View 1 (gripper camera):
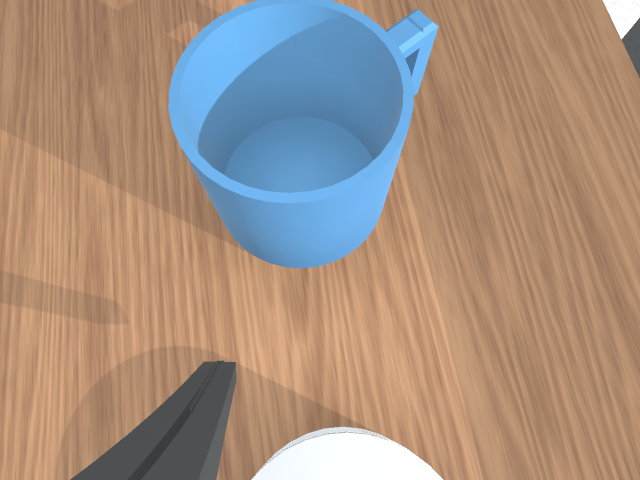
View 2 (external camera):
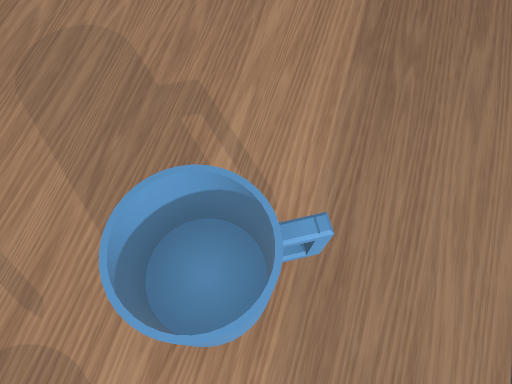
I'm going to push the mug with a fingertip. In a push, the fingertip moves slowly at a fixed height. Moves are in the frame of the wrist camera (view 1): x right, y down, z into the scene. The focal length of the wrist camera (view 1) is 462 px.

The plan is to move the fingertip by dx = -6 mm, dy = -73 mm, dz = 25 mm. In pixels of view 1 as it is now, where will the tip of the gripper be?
(218, 182)

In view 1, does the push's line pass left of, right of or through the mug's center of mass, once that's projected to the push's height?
Left of it

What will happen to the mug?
It slides, and turns clockwise by about 20° (seen from above).

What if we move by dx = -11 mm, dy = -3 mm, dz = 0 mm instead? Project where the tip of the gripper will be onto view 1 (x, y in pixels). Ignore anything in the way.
(191, 360)

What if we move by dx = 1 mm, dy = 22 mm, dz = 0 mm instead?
(223, 429)

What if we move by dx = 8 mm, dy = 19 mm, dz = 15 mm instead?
(249, 406)

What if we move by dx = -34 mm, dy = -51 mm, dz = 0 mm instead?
(130, 234)

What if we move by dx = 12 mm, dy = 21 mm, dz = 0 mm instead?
(252, 425)

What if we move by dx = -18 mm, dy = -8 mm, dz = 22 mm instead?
(189, 336)

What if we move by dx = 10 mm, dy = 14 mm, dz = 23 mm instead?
(255, 386)
